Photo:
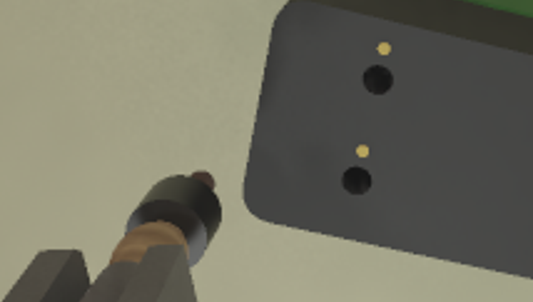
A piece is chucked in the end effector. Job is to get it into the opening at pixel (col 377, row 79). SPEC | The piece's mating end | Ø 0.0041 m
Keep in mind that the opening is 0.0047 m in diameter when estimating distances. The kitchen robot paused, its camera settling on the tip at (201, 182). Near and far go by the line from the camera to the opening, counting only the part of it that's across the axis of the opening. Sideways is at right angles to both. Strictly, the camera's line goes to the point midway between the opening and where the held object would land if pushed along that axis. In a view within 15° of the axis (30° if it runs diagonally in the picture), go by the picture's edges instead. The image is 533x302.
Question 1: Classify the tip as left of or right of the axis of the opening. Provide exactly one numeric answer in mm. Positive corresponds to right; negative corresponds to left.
-15.9

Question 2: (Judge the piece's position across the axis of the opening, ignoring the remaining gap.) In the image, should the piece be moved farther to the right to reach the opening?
Yes
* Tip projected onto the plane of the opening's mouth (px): (218, 158)

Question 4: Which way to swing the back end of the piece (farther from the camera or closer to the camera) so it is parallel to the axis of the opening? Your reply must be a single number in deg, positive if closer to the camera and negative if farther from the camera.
0.7
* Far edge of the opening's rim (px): (371, 91)
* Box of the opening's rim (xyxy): [363, 65, 392, 93]

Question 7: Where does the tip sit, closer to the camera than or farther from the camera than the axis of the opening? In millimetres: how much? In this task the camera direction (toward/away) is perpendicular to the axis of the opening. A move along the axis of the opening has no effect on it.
Farther, 24.6 mm
